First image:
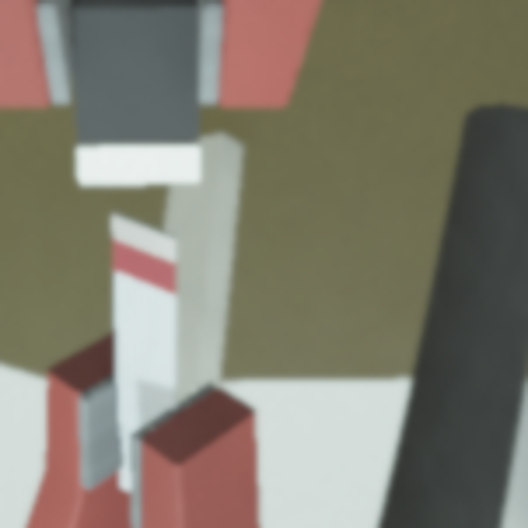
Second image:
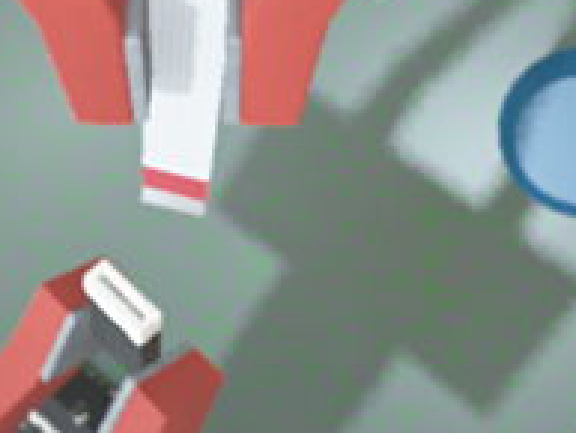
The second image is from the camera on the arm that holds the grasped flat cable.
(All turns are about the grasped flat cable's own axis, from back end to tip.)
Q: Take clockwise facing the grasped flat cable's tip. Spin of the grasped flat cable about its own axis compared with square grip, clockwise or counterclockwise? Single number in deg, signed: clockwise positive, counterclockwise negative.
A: -14
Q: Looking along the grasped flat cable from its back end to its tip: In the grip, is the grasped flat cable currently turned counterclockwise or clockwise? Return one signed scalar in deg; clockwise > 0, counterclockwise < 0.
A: +14
